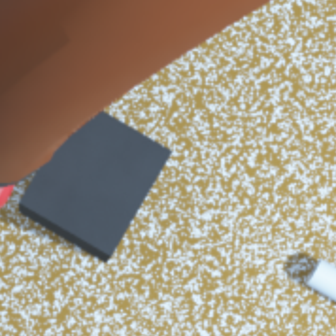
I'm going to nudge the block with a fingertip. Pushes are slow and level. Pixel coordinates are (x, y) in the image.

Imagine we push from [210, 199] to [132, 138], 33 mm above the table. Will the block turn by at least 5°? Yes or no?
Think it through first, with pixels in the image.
In the image, it goes mostly left.
The center of mass is at [93, 183].
The push's line passes above the center of mass.
Pushing left, above the center of mass, turns it counterclockwise.
Answer: Yes
